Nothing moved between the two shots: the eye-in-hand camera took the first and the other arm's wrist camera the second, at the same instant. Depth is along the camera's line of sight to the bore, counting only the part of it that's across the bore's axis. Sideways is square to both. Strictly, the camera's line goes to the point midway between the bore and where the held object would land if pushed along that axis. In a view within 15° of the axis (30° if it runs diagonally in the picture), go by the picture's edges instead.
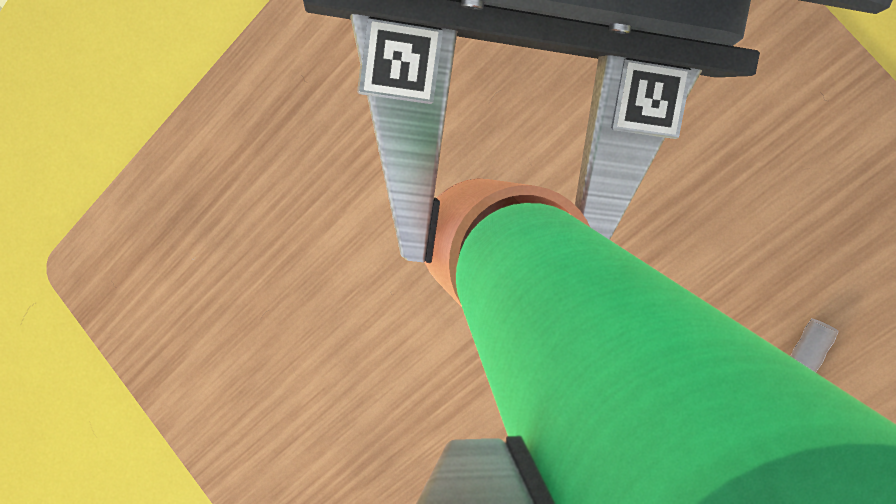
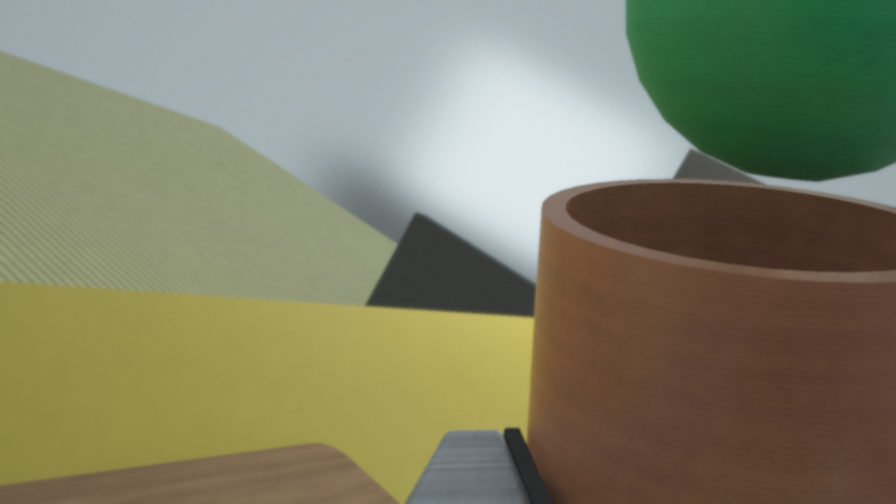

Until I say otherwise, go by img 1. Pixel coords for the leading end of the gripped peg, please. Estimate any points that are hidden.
[517, 261]
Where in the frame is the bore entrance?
[524, 261]
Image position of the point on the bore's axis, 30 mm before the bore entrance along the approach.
[568, 284]
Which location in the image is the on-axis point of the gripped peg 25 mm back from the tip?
[540, 290]
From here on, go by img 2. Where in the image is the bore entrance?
[744, 217]
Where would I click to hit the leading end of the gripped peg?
[781, 176]
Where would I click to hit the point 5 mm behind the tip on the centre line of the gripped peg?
[793, 114]
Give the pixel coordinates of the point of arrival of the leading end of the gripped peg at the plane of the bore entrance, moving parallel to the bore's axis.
[775, 218]
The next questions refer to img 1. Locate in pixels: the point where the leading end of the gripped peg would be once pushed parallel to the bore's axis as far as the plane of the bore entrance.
[513, 259]
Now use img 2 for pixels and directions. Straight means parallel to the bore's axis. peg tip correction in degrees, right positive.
1.7
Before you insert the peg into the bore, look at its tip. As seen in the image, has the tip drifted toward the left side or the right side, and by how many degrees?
The left side, 1.7 degrees
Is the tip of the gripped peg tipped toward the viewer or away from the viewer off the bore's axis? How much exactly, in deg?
6.4° toward
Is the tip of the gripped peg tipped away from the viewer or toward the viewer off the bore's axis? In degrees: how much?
6.4° toward
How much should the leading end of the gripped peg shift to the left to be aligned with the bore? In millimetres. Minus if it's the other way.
2.4
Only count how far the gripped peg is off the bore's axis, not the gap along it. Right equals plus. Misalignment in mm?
2.4 mm
